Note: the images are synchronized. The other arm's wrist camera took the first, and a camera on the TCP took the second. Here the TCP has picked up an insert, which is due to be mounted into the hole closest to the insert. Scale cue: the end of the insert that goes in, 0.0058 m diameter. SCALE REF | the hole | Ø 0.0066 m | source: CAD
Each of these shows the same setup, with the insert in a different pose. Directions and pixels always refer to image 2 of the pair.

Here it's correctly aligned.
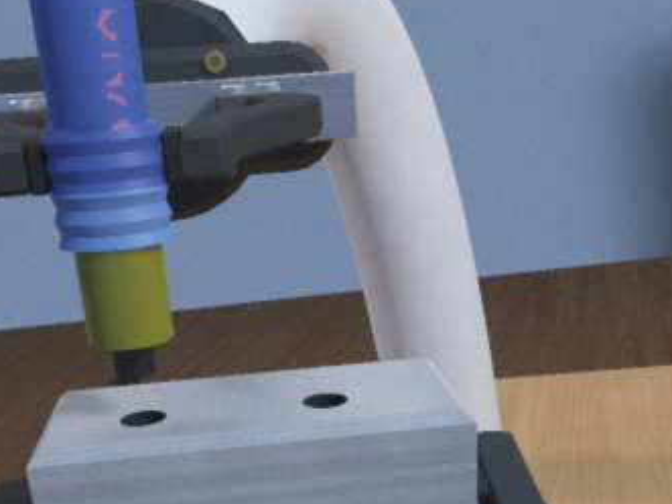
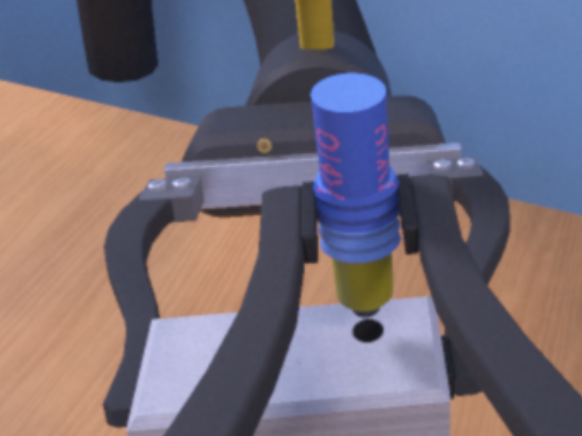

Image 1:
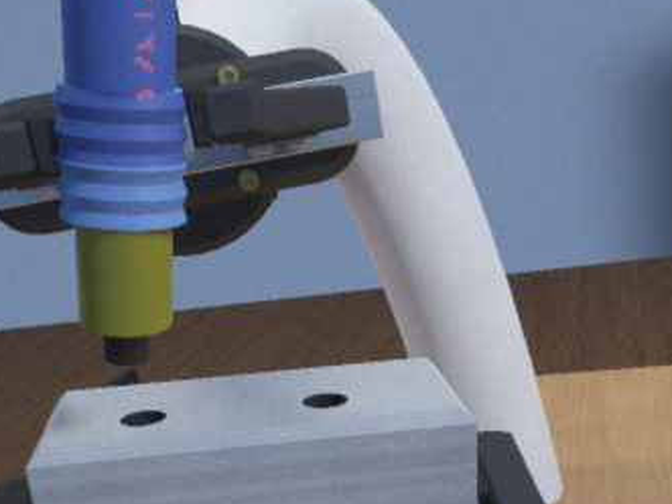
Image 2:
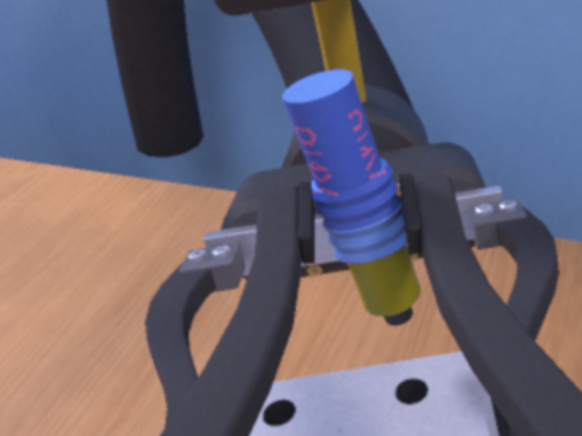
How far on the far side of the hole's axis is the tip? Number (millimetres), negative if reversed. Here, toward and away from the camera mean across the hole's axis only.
8.8
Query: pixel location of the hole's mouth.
(411, 391)

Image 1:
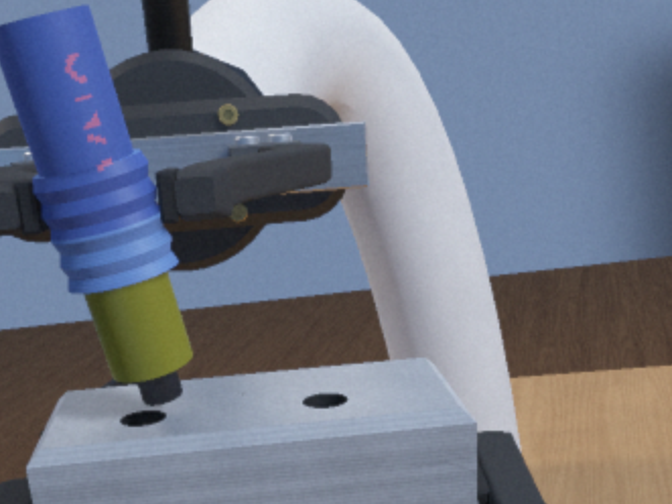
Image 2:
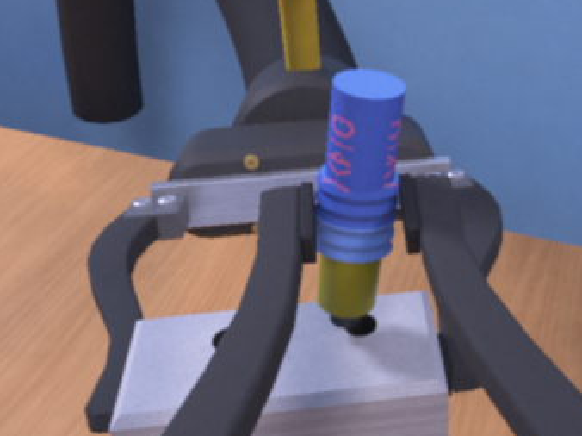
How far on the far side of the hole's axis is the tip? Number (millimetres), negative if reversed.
-0.6
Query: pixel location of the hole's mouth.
(360, 325)
